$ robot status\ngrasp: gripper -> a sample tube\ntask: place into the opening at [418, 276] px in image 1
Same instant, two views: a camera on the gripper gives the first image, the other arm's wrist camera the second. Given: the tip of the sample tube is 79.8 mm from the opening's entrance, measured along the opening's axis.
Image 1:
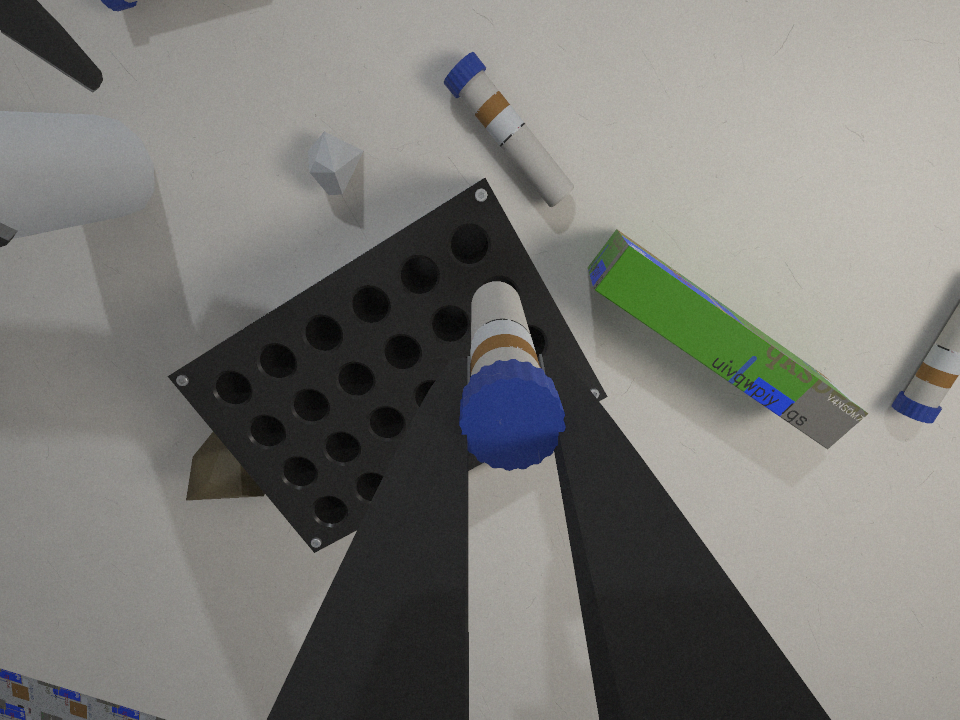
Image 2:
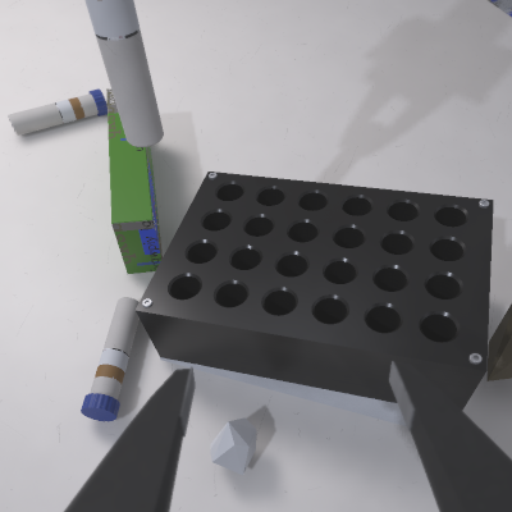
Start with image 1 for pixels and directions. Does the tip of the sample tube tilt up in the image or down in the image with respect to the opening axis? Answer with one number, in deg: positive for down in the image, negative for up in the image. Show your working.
Tip at [496, 304]
50 mm back along its center line: [504, 363]
If it were straight, that would be at [504, 349]
The difference has a component of 14.3 px down in the image
At about 3.96 px/mm, that's 14.3 / 3.96 = 3.6 mm
Its rear end leans asin(3.6 / 50) = 4° that way, so its tip points up in the image
Answer: -4
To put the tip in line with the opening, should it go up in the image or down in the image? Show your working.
Tip at [496, 304], opening at [418, 276]
Gap along the axis ≈ 79.8 mm
Pushed straight in, it lands at [489, 268]
Its miss has a component of 8.0 px up in the image
Scale that way ≈ 2.13 px/mm
Offset = 8.0 / 2.13 = 3.8 mm
Answer: Down
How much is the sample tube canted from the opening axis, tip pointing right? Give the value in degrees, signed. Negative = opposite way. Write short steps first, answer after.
Tip at [496, 304]
50 mm back along its center line: [504, 363]
If it were straight, that would be at [504, 349]
The difference has a component of 0.0 px right
At about 4.15 px/mm, that's 0.0 / 4.15 = 0.0 mm
Its rear end leans asin(0.0 / 50) = 0° that way
Answer: 0
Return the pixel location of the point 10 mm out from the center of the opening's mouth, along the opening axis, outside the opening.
[416, 279]
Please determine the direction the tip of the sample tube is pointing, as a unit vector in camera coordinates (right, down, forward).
[-0.01, -0.38, 0.92]
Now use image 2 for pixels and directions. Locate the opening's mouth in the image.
[231, 293]
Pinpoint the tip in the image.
[145, 138]
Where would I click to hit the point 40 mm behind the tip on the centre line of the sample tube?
[117, 30]
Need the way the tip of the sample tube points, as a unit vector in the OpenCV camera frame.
[0.03, 0.56, 0.83]
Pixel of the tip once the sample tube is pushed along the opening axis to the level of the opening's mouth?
[189, 268]
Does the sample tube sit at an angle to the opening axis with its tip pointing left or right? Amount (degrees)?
Left, 4°
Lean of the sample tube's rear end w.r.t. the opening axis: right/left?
Right
